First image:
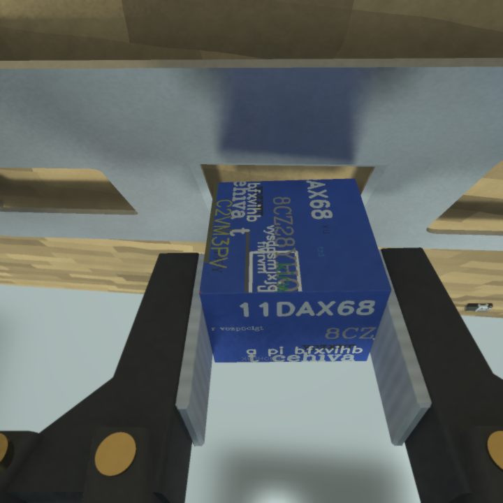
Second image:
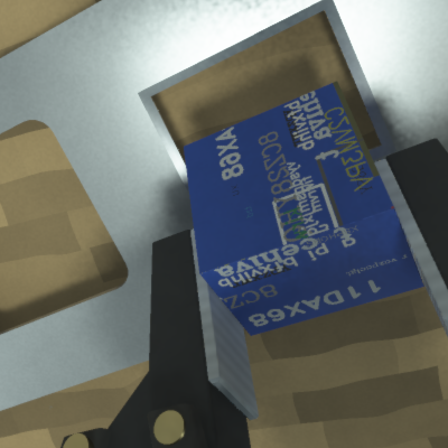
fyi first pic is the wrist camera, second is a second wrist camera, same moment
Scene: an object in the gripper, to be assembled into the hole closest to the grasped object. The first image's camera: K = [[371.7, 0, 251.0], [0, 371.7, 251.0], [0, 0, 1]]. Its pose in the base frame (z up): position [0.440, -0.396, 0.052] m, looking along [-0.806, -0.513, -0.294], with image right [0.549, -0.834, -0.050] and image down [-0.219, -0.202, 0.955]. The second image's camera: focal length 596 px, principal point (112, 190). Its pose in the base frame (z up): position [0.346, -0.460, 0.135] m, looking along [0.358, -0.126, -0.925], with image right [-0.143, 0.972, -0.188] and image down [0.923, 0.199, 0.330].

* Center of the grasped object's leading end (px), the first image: (283, 219)
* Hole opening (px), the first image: (284, 198)
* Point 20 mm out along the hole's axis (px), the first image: (282, 275)
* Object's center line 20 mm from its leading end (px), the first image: (288, 285)
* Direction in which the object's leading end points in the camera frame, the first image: [0.01, -0.71, 0.71]
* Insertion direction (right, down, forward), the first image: [0.05, -0.95, 0.29]
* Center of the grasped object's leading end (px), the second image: (276, 152)
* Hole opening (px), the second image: (263, 121)
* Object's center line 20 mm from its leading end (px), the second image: (299, 231)
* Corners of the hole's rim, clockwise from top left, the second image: (150, 97), (325, 10), (382, 146), (210, 217)
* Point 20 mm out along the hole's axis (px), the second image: (269, 146)
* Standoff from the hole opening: 8 mm
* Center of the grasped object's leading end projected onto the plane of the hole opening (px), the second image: (274, 142)
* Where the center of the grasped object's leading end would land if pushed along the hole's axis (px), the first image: (284, 189)

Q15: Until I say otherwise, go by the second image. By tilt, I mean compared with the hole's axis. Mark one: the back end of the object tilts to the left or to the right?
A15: right

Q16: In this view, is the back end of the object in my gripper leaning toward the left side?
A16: No

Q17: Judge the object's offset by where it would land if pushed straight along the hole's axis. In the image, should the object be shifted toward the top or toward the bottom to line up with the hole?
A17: Toward the top

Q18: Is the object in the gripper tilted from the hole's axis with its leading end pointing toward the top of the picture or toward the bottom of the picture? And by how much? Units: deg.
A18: 26° up

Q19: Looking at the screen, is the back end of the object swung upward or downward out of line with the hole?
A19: downward

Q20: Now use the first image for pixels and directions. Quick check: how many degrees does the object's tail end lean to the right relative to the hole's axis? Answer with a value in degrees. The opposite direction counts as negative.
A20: +4

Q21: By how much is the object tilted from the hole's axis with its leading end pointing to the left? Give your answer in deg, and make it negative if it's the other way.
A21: +4
